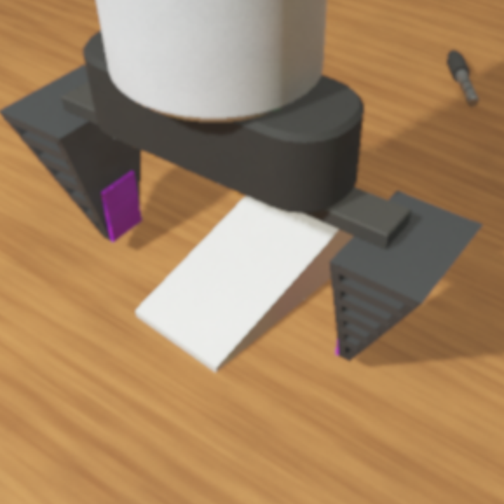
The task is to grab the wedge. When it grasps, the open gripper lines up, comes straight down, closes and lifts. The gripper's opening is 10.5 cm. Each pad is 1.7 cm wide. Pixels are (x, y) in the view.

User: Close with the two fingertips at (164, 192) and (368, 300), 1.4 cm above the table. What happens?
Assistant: It's held firmly, and lifts cleanly.
